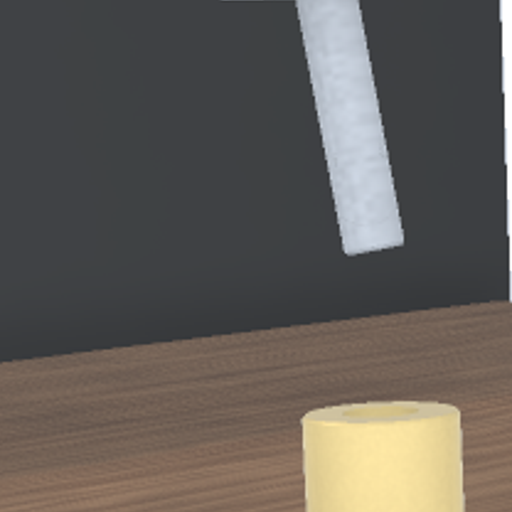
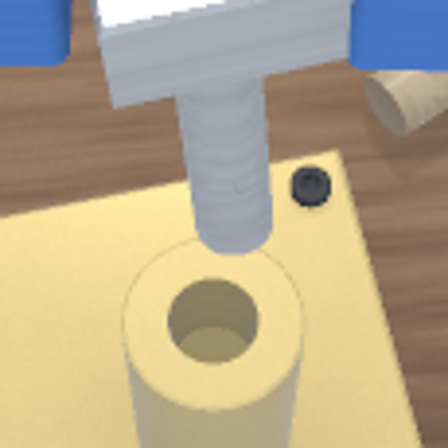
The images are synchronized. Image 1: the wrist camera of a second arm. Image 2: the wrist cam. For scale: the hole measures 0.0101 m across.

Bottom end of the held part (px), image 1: [374, 249]
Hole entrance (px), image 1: [380, 411]
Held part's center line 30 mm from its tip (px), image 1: [330, 18]
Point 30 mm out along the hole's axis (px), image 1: [370, 176]
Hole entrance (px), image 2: [213, 320]
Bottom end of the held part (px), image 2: [234, 224]
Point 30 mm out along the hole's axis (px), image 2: [212, 208]
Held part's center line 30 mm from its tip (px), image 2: [212, 33]
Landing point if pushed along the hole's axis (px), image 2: [232, 299]
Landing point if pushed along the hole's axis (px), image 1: [381, 408]
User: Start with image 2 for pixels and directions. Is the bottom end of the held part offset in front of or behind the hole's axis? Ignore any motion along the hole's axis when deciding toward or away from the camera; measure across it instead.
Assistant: Behind
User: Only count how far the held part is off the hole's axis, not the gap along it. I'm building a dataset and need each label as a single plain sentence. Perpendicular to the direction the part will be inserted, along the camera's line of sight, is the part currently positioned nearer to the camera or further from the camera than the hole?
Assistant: It is positioned further from the camera.
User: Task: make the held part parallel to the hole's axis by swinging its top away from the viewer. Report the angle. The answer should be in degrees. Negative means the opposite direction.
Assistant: -8.4
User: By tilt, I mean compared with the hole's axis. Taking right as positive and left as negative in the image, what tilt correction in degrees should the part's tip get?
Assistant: -4.2°
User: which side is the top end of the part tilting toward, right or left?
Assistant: left
